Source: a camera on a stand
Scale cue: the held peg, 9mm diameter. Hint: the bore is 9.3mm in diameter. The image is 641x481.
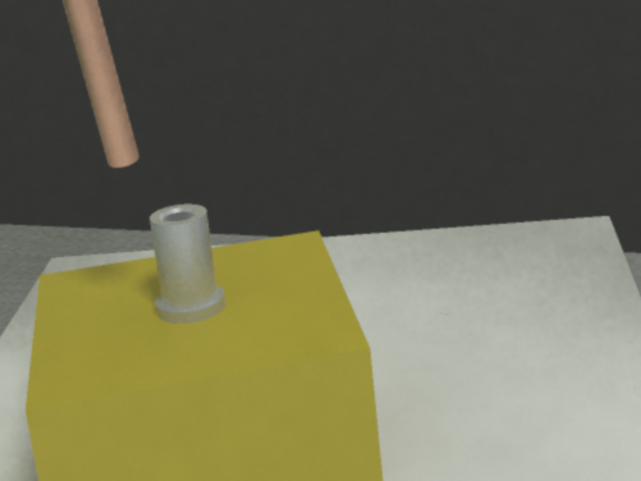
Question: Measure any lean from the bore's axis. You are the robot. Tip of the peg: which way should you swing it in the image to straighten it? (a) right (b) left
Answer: b
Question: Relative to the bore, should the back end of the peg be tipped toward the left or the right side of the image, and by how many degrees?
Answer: Toward the right side, 6 degrees
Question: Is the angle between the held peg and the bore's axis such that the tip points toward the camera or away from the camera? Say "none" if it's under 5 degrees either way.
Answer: Away
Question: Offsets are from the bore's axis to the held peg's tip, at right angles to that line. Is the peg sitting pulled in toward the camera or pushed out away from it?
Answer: Pulled in toward the camera, 3.1 mm.
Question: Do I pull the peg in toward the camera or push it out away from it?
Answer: Push it out away from the camera, 3.1 mm.
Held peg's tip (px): [123, 161]
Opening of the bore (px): [178, 214]
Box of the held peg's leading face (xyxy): [110, 154, 137, 167]
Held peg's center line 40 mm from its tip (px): [89, 34]
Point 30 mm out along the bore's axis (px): [164, 119]
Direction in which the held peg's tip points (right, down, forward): [0.13, 0.89, 0.43]
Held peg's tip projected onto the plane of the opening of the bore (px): [133, 225]
